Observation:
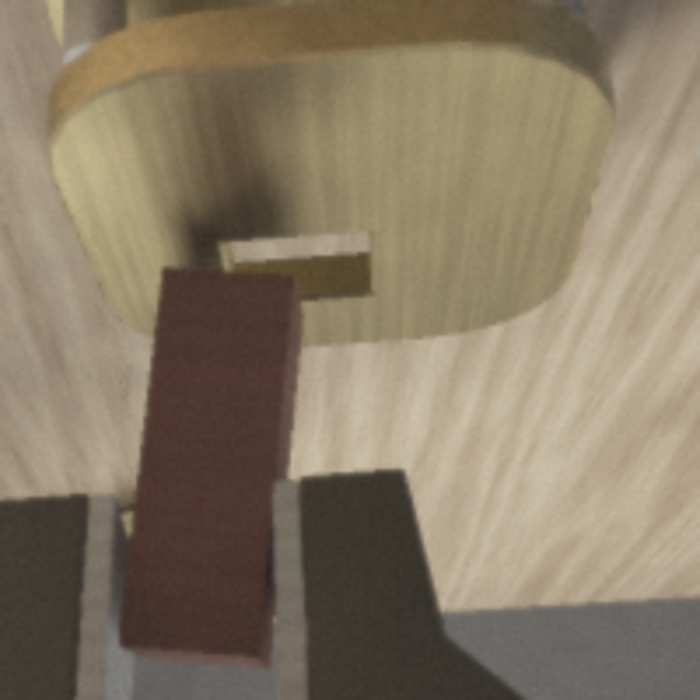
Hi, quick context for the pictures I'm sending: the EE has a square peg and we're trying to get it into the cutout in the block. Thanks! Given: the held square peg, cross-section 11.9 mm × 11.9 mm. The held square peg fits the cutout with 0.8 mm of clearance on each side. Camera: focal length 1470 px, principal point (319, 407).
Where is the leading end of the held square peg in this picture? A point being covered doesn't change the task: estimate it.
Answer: (235, 292)

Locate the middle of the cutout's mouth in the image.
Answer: (301, 270)

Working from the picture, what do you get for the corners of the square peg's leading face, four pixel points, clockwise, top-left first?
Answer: (162, 266), (294, 274), (303, 316), (181, 308)

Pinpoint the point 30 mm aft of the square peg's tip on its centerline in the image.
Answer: (201, 616)

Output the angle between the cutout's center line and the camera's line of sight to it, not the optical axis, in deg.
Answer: 65°

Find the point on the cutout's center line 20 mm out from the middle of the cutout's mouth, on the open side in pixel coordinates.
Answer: (314, 470)

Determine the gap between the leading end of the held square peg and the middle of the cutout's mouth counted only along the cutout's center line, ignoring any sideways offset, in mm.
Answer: 3.1 mm

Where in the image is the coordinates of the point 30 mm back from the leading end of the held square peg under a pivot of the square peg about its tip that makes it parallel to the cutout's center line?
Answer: (252, 611)

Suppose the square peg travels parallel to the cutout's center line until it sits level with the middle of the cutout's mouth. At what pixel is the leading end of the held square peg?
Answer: (234, 261)

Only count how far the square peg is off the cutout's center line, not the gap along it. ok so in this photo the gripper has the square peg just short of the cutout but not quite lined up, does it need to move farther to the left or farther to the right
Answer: farther to the right

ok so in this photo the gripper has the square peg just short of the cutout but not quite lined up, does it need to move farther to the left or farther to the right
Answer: farther to the right

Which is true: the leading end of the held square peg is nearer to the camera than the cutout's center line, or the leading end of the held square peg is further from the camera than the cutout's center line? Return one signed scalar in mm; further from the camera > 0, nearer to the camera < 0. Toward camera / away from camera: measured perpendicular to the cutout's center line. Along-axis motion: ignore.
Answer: -2.8

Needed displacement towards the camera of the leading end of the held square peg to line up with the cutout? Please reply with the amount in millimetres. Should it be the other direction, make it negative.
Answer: -2.8

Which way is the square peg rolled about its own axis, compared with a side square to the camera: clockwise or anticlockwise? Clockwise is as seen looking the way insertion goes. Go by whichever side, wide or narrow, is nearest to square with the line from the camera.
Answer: Anticlockwise

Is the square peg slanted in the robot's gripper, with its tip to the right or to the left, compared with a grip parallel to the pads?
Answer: Right

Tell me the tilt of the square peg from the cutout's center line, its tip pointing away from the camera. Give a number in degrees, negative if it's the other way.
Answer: -6

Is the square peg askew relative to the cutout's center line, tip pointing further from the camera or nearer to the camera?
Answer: Nearer
